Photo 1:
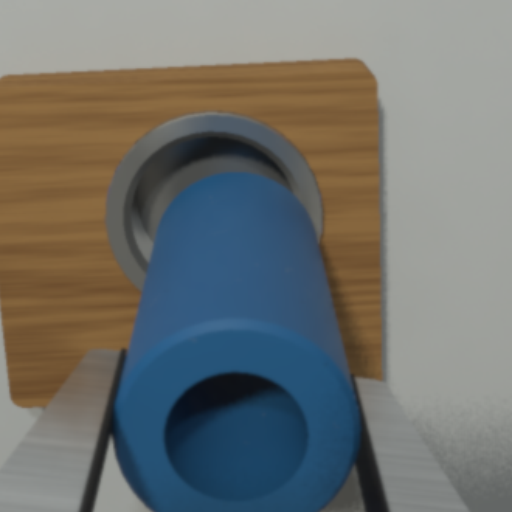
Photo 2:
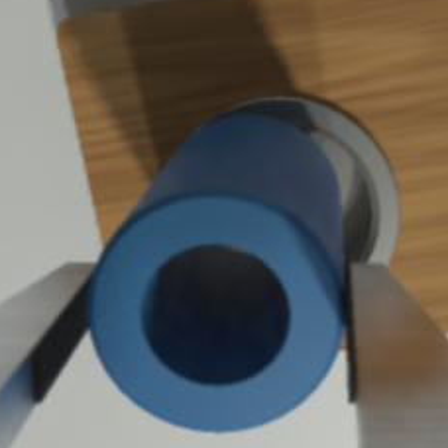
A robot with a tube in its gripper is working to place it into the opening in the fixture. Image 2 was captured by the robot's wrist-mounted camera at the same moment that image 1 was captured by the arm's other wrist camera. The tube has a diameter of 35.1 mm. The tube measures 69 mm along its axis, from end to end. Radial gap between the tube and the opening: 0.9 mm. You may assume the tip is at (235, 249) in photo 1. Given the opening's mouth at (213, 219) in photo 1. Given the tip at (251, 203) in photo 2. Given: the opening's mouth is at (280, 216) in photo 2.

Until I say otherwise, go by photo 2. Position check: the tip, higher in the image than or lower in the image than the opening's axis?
higher
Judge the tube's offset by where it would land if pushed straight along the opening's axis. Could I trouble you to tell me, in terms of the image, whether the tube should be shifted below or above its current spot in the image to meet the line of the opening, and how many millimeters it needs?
Below, 4.1 mm
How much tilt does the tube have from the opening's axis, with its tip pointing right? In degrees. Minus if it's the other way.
0
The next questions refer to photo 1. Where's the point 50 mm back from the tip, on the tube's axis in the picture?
(236, 368)
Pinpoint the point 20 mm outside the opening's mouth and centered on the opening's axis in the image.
(211, 254)
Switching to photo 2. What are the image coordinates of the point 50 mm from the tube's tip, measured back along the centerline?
(228, 276)
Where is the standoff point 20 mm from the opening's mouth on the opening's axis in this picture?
(275, 242)
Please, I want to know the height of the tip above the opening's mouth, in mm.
6.2 mm
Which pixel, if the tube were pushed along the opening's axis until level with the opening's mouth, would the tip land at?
(253, 196)
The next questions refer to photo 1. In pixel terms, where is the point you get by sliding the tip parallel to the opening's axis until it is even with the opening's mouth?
(235, 239)
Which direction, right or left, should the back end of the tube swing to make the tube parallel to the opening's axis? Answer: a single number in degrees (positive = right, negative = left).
0
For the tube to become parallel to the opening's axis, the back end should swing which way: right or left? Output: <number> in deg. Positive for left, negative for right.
0
